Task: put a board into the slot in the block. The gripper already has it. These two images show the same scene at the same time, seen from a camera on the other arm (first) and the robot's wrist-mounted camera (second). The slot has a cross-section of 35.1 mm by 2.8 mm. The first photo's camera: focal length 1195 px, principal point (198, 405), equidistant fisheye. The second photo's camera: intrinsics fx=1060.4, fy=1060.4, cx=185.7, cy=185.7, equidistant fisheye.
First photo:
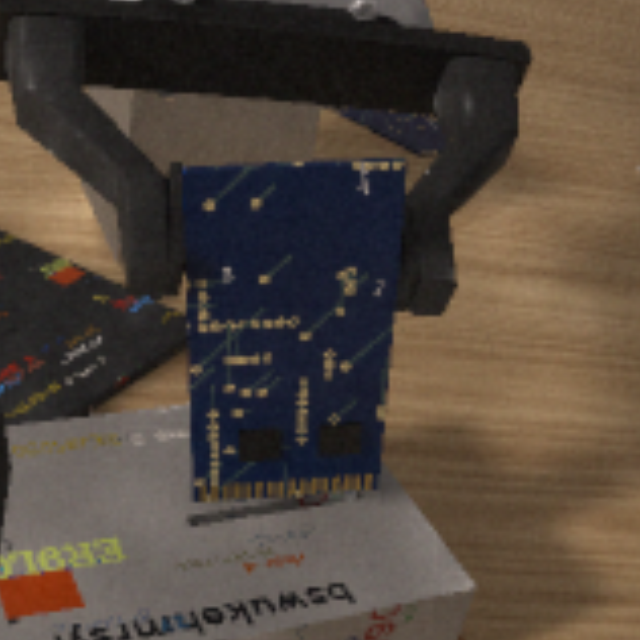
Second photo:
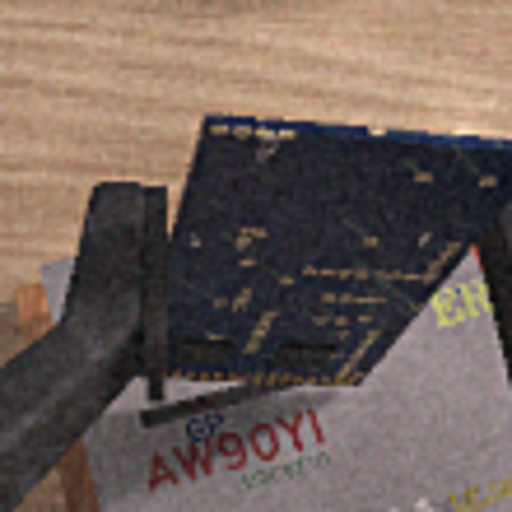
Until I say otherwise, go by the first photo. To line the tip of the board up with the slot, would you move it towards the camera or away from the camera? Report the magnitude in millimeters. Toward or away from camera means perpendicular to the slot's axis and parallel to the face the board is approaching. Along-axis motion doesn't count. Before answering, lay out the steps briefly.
The first photo: tip at (286, 494), slot at (277, 507)
The second photo: tip at (248, 378), slot at (253, 389)
Let g be the gap along the axis, d the offset away from the first photo's camera, and s the offset to the right in the first photo
s ≈ 1.1 mm
In the first photo it looks 2.7 mm out along the axis: 0.77 g + 0.63 d = 2.7
In the second photo it looks 1.5 mm out along the axis: 0.3 g - 0.95 d + 0.05 s = 1.5
Solving: g = 3.8 mm, d = -0.3 mm
=> Away, 0.3 mm

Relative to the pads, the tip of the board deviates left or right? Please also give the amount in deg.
Right, 8 deg

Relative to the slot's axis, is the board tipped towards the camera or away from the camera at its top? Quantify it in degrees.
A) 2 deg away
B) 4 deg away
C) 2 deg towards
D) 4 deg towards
D

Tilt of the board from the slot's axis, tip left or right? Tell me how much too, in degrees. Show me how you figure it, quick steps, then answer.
Tip at (286, 494)
50 mm back along its center line: (293, 257)
If it were straight, that would be at (334, 251)
The difference has a component of 39.4 px left
At about 6.35 px/mm, that's 39.4 / 6.35 = 6.2 mm
Its top leans asin(6.2 / 50) = 7° that way, so its tip points right
=> Right, 7 deg

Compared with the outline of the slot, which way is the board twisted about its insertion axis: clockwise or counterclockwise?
It's twisted clockwise.

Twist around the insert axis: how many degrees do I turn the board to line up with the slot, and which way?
16°, counterclockwise
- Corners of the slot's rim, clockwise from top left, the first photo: (185, 516), (357, 488), (363, 498), (190, 526)
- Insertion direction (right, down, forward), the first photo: [-0.11, 0.81, 0.57]
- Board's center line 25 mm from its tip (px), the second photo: (285, 311)
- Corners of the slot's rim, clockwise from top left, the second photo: (138, 411), (359, 350), (365, 366), (143, 429)
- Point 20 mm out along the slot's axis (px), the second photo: (262, 345)
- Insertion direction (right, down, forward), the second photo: [0.00, 0.47, 0.88]
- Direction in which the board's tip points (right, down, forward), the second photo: [-0.14, 0.50, 0.85]
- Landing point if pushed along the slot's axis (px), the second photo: (246, 385)
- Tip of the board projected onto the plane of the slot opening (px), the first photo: (282, 509)
